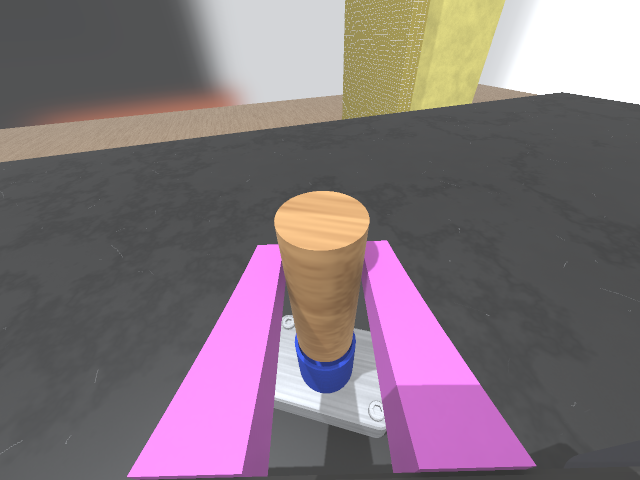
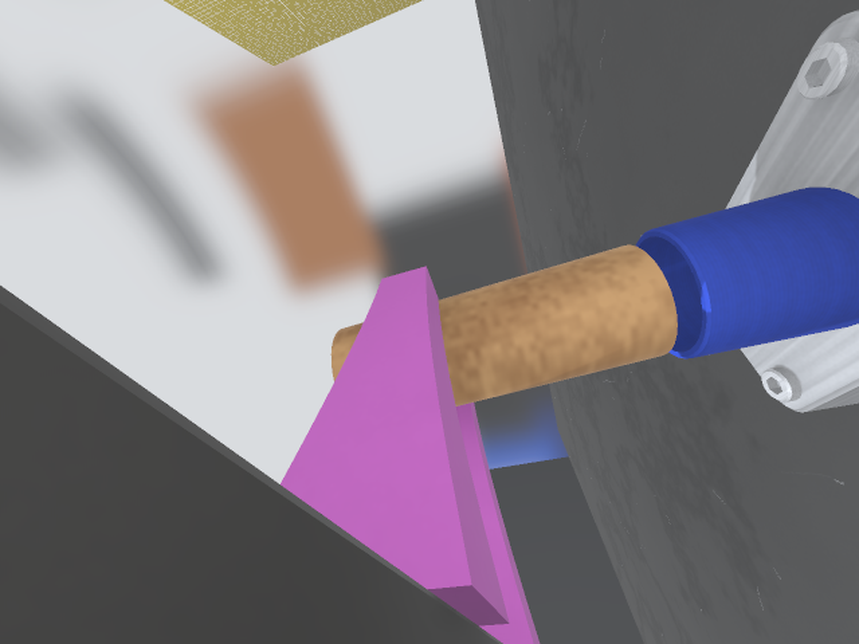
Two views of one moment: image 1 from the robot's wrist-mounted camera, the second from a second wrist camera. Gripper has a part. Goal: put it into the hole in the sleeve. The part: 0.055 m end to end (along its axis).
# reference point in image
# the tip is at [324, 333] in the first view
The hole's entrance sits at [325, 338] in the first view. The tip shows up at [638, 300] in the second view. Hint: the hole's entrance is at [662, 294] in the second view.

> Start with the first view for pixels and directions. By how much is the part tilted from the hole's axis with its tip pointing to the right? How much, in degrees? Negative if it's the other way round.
0
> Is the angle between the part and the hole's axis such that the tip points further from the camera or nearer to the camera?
Further
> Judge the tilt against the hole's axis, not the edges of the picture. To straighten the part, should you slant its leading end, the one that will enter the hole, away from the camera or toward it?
toward
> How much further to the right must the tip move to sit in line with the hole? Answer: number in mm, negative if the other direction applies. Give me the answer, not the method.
0.0
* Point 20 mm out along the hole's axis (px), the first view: [324, 308]
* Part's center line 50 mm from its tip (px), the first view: [322, 234]
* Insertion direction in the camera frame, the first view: [0.03, 0.76, 0.65]
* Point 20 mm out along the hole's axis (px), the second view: [547, 321]
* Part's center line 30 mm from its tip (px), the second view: [477, 344]
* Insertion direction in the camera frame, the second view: [0.95, -0.24, -0.18]
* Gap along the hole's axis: 3.9 mm
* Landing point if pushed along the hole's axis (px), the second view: [662, 295]
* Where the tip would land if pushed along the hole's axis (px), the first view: [325, 338]
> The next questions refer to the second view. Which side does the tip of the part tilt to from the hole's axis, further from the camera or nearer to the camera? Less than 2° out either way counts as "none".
Further
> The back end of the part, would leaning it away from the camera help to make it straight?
Yes
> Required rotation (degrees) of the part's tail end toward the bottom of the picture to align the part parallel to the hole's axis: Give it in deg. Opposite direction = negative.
-2
